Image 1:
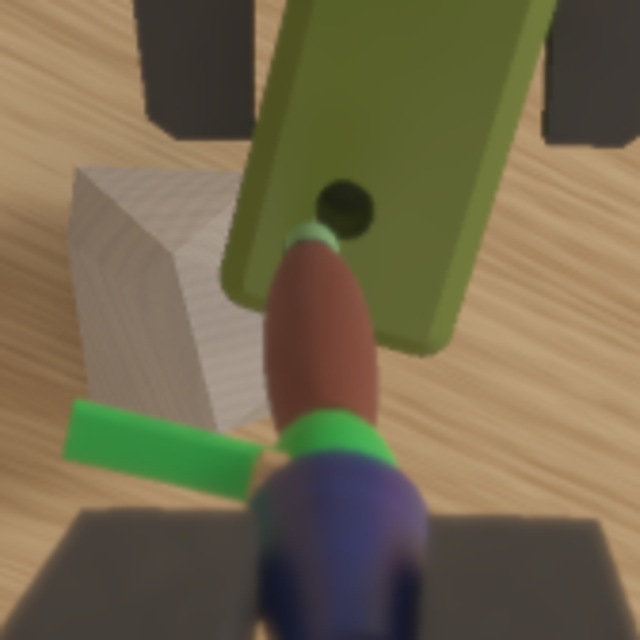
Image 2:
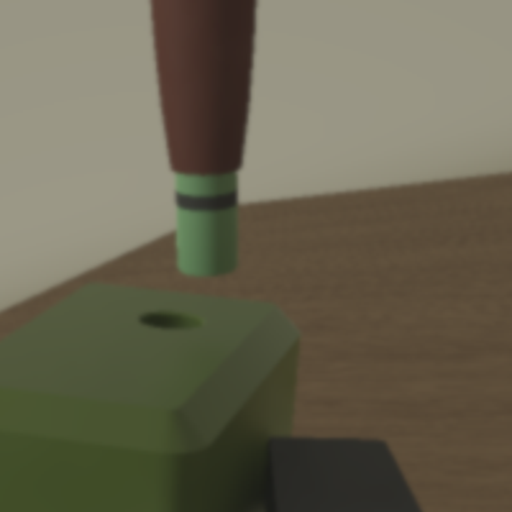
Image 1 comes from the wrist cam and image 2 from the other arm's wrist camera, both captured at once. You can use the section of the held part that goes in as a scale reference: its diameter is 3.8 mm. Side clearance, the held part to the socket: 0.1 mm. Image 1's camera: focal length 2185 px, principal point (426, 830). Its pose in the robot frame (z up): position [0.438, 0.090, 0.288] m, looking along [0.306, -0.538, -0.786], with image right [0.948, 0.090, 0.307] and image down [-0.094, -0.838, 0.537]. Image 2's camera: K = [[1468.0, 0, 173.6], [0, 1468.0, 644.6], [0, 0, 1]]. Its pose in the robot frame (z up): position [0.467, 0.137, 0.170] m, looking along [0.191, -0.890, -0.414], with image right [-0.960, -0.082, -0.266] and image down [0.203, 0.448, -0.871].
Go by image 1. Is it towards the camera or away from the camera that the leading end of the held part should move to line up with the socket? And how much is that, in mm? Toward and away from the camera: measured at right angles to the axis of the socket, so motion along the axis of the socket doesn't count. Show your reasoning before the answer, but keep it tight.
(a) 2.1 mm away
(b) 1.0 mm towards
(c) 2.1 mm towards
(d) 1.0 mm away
Image 1: tip at (309, 251), socket at (343, 211)
Image 2: tip at (207, 268), socket at (171, 320)
Let g be the gap along the axis, d the offset away from image 1's camera, and s the offset to the right in image 1
s ≈ -1.9 mm
In image 1 it looks 2.8 mm out along the axis: 0.29 g + 0.96 d + 0.02 s = 2.8
In image 2 it looks 3.3 mm out along the axis: 0.97 g + 0.25 d + 0.03 s = 3.3
Solving: g = 2.9 mm, d = 2.1 mm
So: c

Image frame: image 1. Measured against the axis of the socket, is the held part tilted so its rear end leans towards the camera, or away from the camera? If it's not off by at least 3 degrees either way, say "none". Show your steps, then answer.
If it were straight, the held part would be seen about 18° from end-on
It's seen about 14° from end-on
Its rear end leans 18 - 14 = 4° towards the camera, so its tip points away from the camera
So: towards
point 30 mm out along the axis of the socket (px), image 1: (324, 375)
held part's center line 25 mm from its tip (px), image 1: (320, 365)
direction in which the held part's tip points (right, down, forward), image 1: [-0.07, -0.49, 0.87]
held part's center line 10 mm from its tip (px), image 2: (205, 101)
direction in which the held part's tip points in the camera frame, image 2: [0.03, 0.86, 0.51]
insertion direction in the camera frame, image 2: [-0.05, 0.89, 0.45]
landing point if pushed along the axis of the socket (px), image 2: (205, 314)
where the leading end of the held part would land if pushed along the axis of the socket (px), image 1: (311, 237)
